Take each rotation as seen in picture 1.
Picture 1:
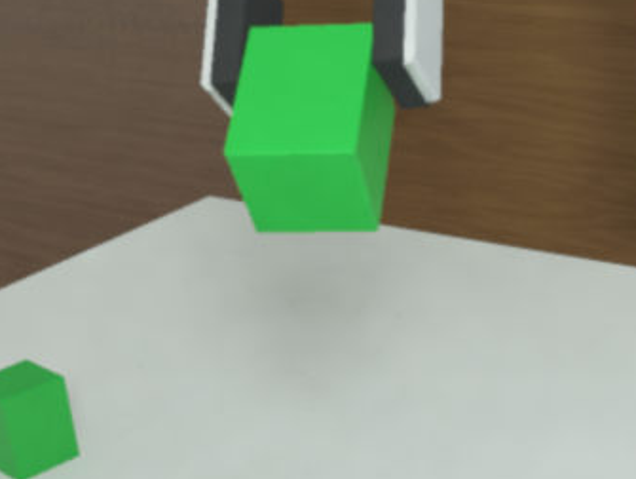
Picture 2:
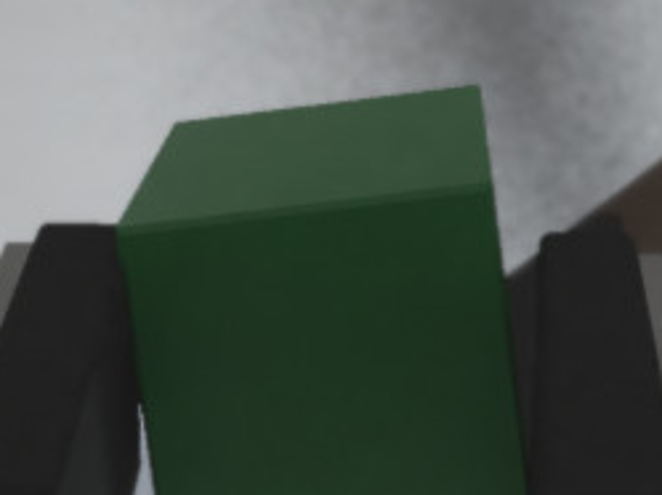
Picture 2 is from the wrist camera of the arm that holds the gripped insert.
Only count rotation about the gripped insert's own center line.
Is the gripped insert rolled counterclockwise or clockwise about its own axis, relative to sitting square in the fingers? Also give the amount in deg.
8° clockwise
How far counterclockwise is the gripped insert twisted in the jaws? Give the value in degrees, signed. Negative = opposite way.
-8
